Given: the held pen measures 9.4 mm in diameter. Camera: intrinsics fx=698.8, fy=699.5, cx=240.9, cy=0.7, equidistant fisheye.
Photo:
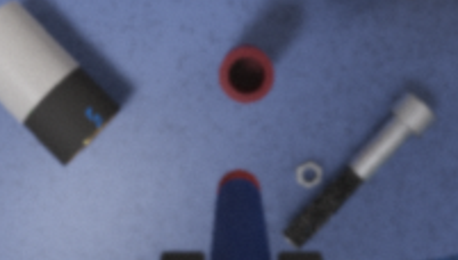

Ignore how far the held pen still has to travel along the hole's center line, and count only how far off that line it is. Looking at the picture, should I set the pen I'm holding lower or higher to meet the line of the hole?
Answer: higher
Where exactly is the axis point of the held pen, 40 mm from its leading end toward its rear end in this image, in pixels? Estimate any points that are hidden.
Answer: (240, 245)
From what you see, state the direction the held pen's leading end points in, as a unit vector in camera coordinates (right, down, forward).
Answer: [-0.01, 0.04, 1.00]
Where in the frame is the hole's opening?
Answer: (246, 75)
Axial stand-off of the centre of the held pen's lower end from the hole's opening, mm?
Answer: Unclear when looking along the axis: about 61 to 85 mm. A look from the side would settle it.
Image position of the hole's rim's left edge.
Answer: (227, 75)
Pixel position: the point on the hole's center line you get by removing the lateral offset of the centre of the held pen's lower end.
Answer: (250, 101)
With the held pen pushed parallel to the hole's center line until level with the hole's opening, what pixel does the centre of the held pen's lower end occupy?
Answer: (238, 133)
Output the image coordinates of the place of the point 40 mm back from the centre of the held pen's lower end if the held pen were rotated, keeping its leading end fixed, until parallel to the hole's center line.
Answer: (238, 245)
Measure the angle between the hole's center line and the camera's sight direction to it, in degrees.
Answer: 4.0°
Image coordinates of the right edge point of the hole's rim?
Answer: (265, 75)
